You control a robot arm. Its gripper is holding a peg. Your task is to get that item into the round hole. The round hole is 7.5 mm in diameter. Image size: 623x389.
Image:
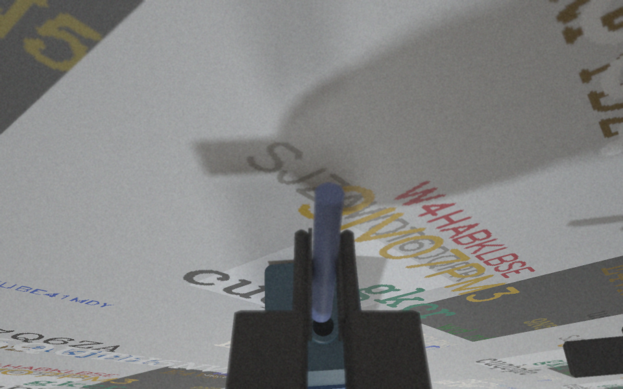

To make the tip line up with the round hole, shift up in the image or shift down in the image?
Up
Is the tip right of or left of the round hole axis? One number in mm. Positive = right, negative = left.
-0.5
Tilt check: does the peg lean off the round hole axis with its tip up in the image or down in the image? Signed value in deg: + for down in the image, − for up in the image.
11
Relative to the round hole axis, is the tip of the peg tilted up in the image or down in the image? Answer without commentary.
Down
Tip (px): [320, 312]
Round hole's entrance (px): [323, 325]
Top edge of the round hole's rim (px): [323, 314]
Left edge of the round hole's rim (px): [312, 325]
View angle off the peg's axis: 27 degrees
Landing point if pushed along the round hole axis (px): [321, 341]
